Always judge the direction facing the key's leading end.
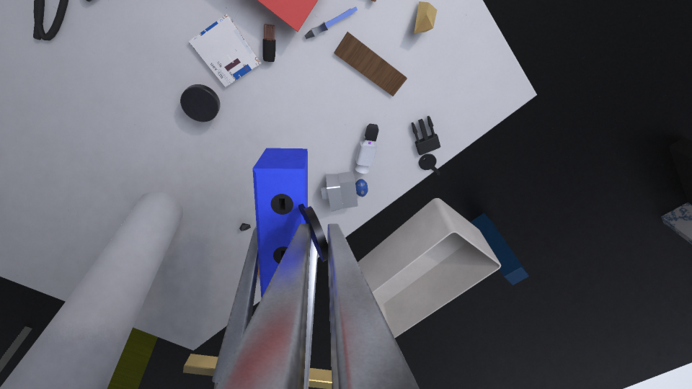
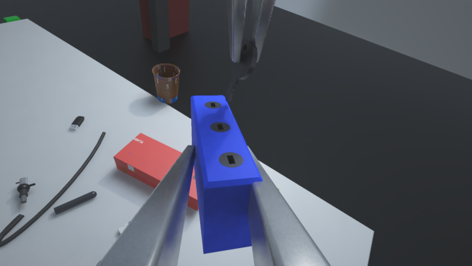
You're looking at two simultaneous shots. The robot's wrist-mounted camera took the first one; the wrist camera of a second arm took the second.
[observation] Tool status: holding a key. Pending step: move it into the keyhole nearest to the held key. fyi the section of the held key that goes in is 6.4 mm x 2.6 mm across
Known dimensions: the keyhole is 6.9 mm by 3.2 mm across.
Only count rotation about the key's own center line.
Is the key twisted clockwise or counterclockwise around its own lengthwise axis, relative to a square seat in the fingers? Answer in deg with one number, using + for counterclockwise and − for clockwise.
-16

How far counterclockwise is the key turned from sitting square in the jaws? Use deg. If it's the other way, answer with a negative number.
-16

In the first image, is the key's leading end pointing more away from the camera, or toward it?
away
